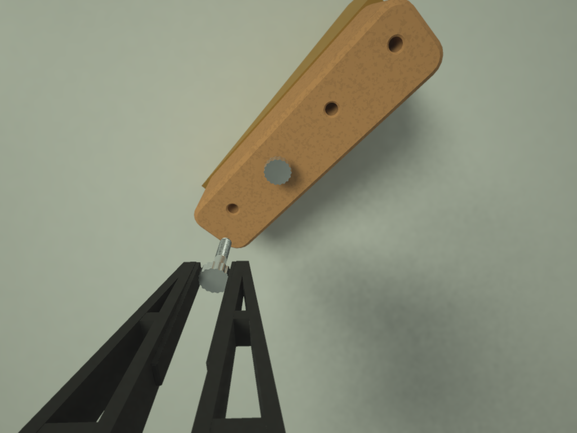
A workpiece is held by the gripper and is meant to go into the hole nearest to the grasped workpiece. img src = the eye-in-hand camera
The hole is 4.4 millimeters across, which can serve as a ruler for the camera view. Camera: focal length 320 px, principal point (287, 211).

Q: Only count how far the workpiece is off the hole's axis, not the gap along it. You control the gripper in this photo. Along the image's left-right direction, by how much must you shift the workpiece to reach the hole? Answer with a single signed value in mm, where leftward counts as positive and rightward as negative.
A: +0.9 mm
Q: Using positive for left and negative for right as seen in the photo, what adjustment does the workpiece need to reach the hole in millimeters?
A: +0.9 mm
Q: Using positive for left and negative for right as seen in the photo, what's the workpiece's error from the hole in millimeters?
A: -0.9 mm
